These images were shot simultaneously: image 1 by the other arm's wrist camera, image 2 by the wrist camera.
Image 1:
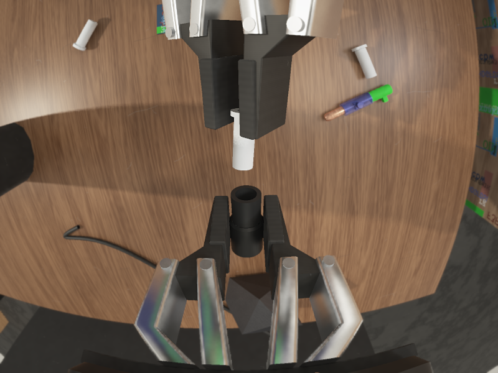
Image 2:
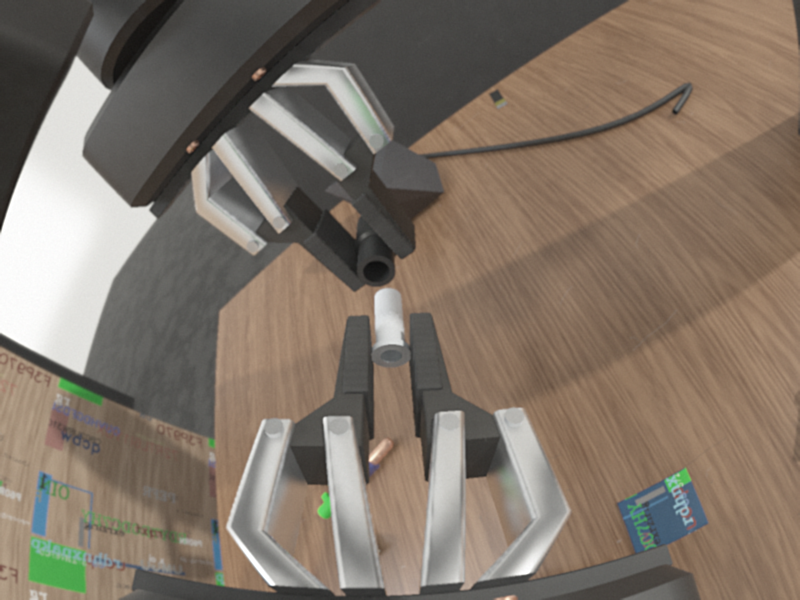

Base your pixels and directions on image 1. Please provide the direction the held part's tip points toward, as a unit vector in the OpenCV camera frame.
[-0.06, 0.88, 0.47]

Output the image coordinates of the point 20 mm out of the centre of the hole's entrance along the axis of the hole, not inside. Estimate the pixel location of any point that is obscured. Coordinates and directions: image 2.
(376, 307)

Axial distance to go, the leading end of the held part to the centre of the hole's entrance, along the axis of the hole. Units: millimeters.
11.6 mm

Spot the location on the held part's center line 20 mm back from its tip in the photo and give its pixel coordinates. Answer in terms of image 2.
(390, 344)

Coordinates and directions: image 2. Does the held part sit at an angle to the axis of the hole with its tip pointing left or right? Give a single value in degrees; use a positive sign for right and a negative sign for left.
-1

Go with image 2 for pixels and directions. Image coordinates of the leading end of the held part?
(388, 297)

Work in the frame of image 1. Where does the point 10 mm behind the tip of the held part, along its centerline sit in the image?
(243, 144)

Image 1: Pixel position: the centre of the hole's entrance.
(246, 193)

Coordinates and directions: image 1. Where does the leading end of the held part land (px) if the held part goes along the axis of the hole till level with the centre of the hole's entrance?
(243, 188)

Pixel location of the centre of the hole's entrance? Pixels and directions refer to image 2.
(376, 271)

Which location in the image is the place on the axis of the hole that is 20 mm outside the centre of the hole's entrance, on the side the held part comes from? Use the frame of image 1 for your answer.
(245, 153)

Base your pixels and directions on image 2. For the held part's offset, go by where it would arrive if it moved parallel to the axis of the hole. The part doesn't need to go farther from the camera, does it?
No, it doesn't.

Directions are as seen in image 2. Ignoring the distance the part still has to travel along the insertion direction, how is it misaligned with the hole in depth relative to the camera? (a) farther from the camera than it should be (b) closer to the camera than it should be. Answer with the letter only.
a

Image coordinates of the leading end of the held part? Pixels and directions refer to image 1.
(242, 166)

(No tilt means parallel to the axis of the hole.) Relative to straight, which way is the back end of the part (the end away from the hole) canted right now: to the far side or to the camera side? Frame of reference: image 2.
Far side

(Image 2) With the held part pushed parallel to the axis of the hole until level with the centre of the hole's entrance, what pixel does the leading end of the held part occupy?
(387, 277)

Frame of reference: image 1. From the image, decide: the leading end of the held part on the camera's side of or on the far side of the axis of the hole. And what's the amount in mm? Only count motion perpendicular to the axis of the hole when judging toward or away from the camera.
Far side, 4.6 mm

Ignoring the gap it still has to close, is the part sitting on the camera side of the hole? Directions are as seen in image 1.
No
